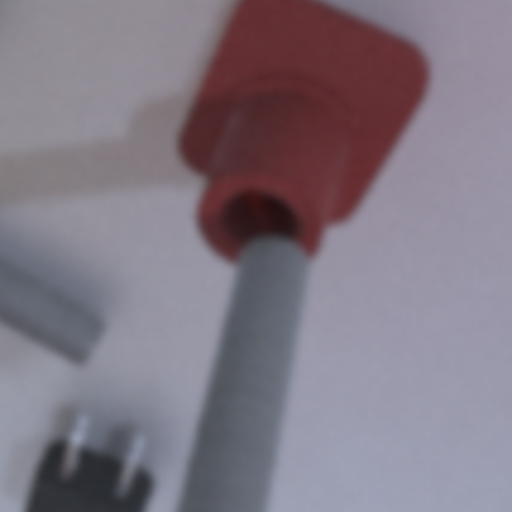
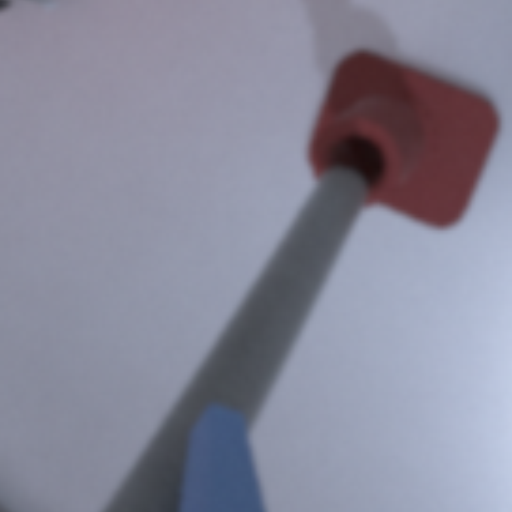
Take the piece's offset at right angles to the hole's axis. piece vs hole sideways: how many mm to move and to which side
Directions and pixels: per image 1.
4.0 mm, left
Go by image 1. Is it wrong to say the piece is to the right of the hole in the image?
No
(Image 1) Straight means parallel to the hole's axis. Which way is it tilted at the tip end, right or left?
left
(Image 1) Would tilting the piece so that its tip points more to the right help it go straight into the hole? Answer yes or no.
yes
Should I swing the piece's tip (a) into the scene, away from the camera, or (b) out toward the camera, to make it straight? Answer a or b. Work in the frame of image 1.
b
